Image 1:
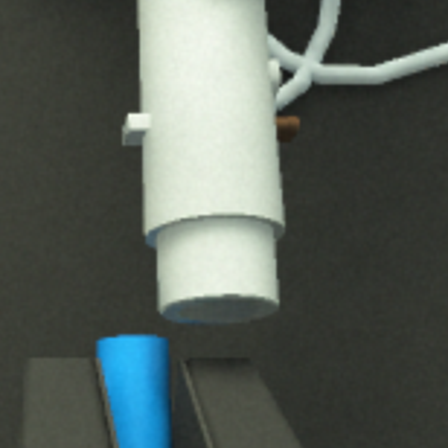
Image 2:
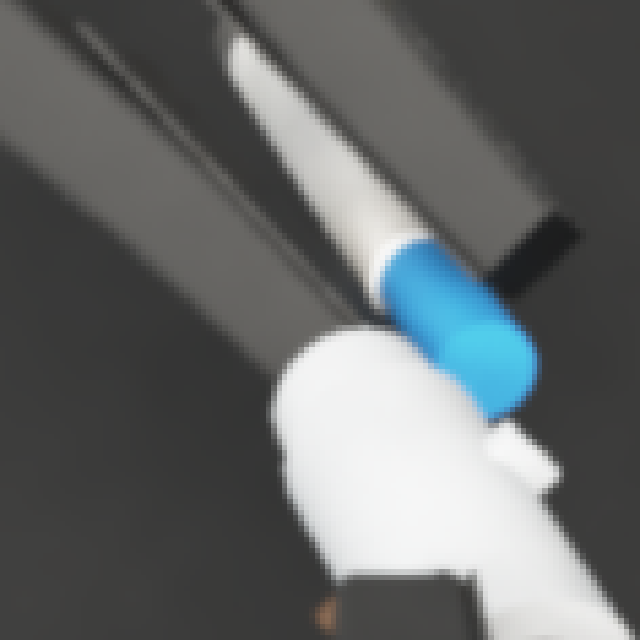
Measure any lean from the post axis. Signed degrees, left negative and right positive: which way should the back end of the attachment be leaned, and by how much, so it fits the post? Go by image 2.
-3°
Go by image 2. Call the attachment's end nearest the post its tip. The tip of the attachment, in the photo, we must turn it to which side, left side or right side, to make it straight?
right
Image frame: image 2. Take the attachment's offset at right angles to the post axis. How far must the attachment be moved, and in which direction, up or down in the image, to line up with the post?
1.0 mm up
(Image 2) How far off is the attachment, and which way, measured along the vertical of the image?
1.0 mm toward the bottom
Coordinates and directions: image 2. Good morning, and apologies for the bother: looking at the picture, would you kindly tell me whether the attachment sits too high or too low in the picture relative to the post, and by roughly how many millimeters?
Too low, by 1.0 mm
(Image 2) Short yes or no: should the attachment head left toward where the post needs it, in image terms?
No
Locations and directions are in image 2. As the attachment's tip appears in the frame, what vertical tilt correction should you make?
Tip tilted down
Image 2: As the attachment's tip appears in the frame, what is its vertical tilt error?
Tip tilted up
